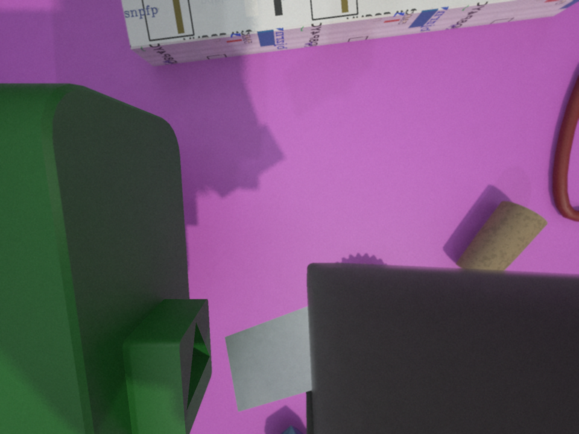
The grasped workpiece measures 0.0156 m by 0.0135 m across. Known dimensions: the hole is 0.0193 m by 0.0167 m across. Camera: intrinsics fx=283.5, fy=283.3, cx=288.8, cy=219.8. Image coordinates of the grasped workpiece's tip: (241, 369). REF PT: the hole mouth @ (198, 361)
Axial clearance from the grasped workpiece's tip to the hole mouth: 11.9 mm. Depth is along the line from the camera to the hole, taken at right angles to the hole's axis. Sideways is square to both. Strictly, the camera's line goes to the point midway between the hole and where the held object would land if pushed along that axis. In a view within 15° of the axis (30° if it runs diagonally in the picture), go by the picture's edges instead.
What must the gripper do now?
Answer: Tilt the grasped workpiece's back end 14.8° down in the image and 23.8° farther from the camera, pivoting on its tip. Turn it 3.1° counterclockwise, as seen from its back end. Shift the grasped workpiece 1.9 mm up in the image and 4.4 mm farther from the camera. Then slide it straight in.
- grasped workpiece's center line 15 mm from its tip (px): (296, 351)
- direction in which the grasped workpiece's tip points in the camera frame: [-0.89, 0.40, 0.23]
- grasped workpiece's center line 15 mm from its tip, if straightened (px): (303, 369)
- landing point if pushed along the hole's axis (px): (192, 369)
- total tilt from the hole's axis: 27.7°
